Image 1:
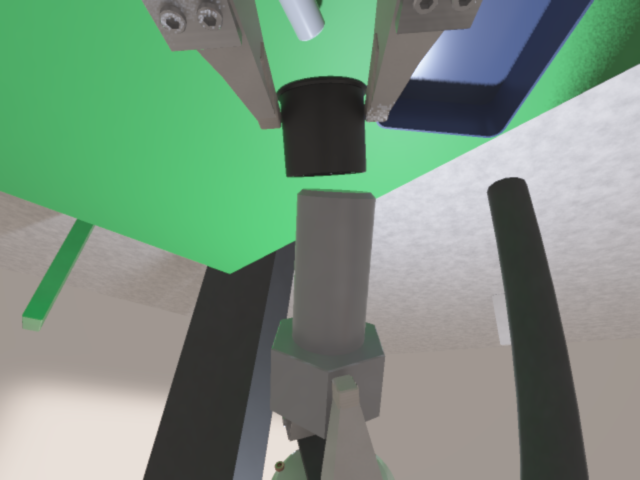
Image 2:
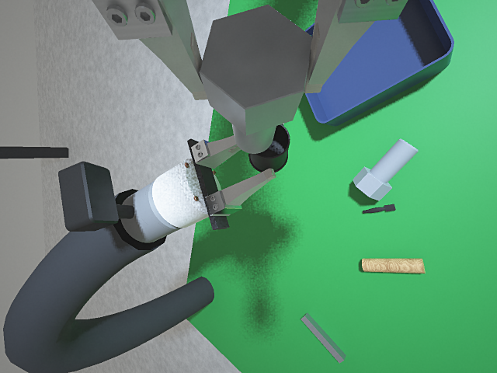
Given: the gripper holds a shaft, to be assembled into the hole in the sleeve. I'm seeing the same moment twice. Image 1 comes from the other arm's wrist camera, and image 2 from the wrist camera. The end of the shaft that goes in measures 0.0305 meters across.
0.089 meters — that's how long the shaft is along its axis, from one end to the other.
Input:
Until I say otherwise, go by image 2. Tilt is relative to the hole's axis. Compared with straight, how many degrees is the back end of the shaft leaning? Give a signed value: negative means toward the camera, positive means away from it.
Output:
-6°
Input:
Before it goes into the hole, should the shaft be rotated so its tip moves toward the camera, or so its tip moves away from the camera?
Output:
It should be rotated so its tip moves toward the camera.
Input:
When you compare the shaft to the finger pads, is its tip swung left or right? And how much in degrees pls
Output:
3° left
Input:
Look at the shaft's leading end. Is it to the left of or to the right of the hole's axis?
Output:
Left
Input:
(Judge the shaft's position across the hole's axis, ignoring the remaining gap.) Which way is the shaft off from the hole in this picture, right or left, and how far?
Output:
Left, 12.1 mm
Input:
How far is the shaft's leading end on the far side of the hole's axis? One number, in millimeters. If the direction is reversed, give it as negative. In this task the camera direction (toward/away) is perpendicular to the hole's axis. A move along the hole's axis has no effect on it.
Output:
-0.2
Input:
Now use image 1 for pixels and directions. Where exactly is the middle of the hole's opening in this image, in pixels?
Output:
(326, 174)
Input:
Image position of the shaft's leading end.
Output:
(336, 190)
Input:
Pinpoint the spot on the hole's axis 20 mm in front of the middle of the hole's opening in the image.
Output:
(328, 222)
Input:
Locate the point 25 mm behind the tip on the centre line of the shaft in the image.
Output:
(332, 253)
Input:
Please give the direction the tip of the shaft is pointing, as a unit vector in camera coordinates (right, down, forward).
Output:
[0.05, -0.98, -0.20]
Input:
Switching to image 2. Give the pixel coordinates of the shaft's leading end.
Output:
(253, 135)
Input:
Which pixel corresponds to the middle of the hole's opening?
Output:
(269, 139)
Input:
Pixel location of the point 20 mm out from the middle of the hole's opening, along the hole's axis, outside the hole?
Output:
(269, 126)
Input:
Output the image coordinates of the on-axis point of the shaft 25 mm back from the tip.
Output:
(254, 121)
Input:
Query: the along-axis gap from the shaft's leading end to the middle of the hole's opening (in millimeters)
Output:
6.5
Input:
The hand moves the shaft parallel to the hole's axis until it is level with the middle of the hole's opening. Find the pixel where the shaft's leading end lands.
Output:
(254, 139)
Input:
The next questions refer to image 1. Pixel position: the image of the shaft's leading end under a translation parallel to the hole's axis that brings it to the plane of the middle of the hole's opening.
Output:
(335, 173)
